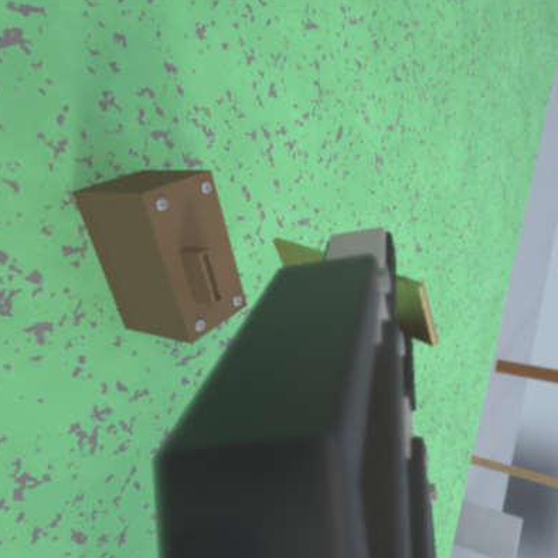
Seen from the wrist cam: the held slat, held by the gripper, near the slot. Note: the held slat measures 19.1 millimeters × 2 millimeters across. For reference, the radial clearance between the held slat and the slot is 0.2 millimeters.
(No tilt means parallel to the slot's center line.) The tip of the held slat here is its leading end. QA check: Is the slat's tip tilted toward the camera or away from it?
The tip is tilted 15° away from the camera.
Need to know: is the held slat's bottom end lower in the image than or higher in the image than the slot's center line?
Higher
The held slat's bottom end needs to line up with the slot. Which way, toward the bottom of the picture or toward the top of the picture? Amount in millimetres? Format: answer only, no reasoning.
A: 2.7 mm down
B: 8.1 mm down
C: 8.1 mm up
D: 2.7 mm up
B
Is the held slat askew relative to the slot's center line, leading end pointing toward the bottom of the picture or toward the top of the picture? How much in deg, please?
9 deg up
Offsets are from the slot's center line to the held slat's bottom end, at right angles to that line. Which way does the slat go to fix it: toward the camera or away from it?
Away from the camera, 5.3 mm.
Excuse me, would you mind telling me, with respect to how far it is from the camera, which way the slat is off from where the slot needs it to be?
Too near the camera
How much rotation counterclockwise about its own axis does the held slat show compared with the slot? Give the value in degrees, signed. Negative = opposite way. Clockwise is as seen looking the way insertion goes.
10
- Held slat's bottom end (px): (284, 263)
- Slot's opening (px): (212, 277)
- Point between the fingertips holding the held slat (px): (372, 290)
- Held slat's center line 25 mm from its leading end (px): (331, 280)
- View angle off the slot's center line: 43 deg
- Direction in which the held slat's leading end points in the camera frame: [-0.70, -0.23, 0.67]
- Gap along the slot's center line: 37.7 mm
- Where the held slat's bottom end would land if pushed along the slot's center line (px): (203, 254)
